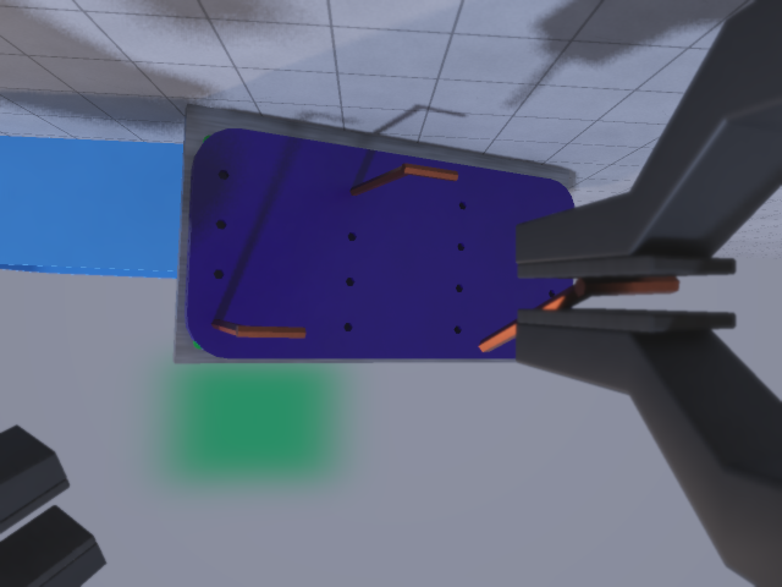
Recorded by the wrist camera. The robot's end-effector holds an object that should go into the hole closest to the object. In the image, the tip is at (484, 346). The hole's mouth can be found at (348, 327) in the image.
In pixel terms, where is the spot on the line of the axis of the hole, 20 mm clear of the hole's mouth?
(369, 329)

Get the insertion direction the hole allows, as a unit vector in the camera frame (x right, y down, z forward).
[-0.43, 0.00, 0.90]

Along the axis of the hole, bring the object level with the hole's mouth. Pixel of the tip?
(356, 328)

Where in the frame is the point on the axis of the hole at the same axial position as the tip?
(473, 344)

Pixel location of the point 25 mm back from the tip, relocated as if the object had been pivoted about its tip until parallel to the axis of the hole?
(551, 355)

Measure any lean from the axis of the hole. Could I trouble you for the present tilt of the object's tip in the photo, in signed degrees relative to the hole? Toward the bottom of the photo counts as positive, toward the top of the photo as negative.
+15°

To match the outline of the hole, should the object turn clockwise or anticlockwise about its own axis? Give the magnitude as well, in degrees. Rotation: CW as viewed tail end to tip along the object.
Can't tell exactly from this view: probably between 9° clockwise and 24° anticlockwise. I'd look again from closer, or from another side.

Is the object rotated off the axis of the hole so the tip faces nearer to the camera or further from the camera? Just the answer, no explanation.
Further

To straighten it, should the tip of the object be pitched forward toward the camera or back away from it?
The tip should be pitched forward toward the camera.

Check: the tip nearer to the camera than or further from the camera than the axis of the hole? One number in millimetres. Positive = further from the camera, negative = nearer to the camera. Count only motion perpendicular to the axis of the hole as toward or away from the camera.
3.5

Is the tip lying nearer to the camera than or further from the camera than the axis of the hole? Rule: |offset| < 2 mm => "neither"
Further

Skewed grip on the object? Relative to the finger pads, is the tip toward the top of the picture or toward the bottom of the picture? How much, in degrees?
Down, 17°
